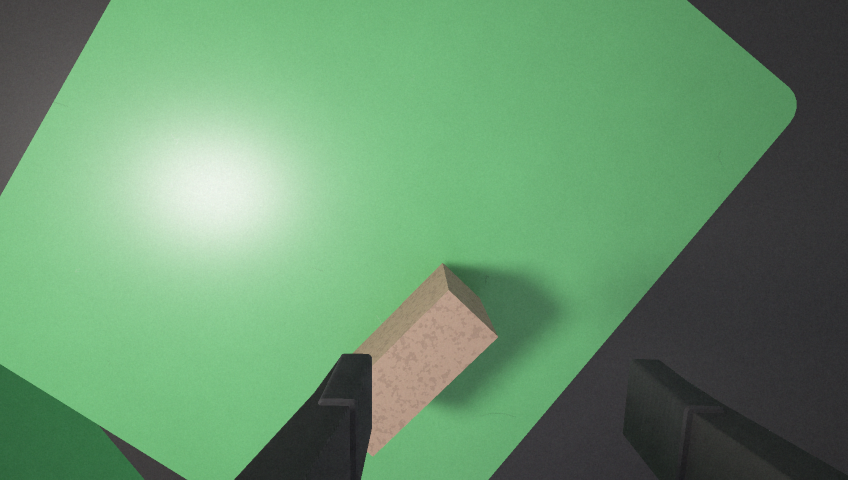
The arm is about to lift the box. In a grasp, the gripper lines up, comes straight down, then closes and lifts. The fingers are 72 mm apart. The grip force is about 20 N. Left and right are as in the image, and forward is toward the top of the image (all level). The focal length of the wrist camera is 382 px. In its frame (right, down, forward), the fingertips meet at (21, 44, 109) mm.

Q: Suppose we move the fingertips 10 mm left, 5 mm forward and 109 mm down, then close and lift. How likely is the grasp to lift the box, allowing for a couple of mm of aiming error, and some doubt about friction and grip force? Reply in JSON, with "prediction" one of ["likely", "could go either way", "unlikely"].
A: {"prediction": "unlikely"}

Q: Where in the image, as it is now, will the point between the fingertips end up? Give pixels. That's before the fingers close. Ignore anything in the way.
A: (445, 281)

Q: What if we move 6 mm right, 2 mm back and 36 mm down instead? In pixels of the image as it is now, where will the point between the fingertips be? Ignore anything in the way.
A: (496, 347)

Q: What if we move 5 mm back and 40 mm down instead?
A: (478, 351)

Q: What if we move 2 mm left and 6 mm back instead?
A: (490, 415)

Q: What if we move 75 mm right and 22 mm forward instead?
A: (772, 321)

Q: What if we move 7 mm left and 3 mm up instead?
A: (474, 400)

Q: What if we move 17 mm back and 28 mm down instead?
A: (482, 396)

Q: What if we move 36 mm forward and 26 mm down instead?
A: (487, 253)
